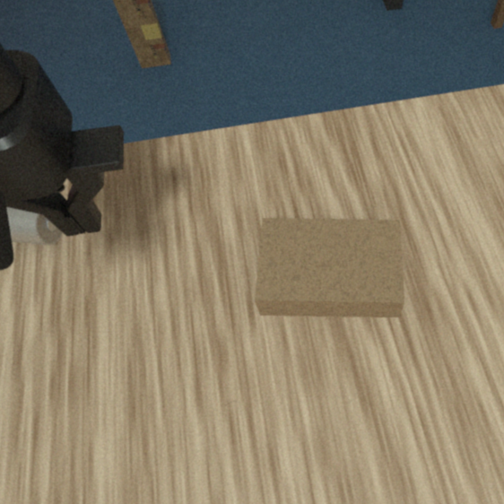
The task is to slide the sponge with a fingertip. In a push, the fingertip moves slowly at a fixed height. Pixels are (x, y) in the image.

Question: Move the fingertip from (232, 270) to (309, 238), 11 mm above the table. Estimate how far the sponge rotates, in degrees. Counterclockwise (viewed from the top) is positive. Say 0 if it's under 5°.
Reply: -26

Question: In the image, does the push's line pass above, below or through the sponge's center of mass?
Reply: Above it

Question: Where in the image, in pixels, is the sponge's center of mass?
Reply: (330, 267)
